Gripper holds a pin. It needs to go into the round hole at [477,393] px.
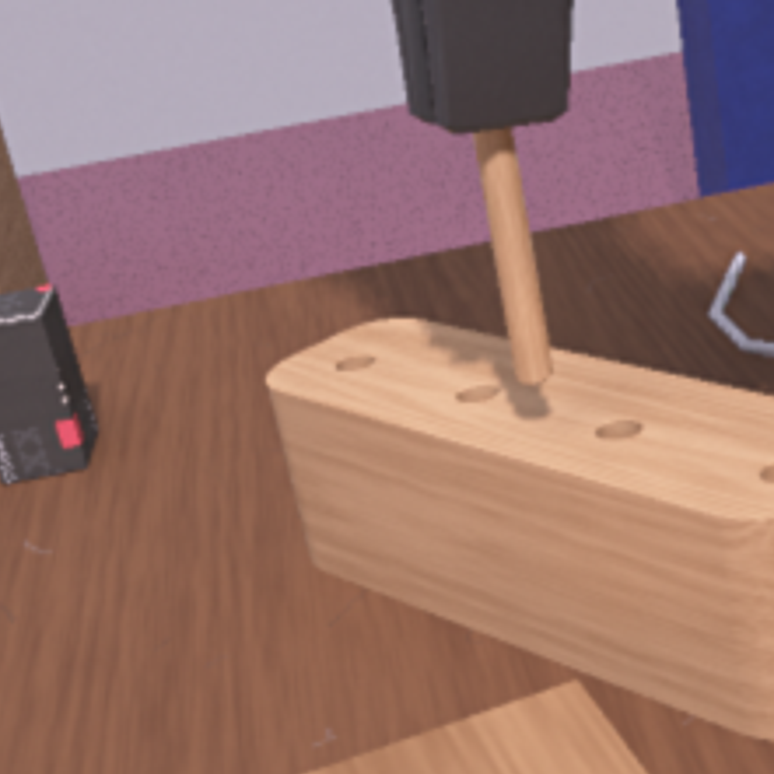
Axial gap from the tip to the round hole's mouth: 8.4 mm
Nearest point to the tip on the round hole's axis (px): [467, 340]
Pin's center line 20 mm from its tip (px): [511, 238]
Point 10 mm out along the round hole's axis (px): [465, 330]
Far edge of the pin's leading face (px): [533, 368]
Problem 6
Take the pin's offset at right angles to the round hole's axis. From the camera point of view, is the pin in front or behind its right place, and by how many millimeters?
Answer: In front, 17.8 mm
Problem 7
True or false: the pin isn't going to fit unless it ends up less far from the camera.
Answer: False
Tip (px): [535, 376]
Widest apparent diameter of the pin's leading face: 37 px
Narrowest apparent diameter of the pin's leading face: 16 px
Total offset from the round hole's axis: 19.6 mm
